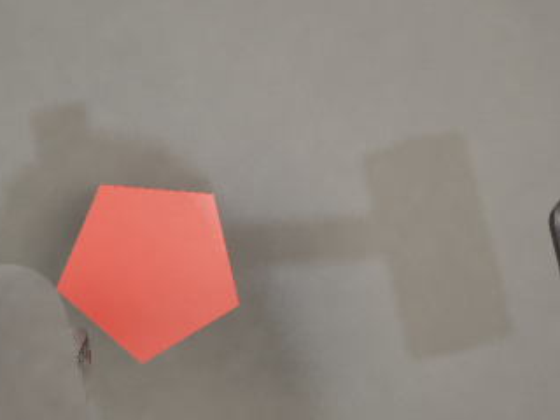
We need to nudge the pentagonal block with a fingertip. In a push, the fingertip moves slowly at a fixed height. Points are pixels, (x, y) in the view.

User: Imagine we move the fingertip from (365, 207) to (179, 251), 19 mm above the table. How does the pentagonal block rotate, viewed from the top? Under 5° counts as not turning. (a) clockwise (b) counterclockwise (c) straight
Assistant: c
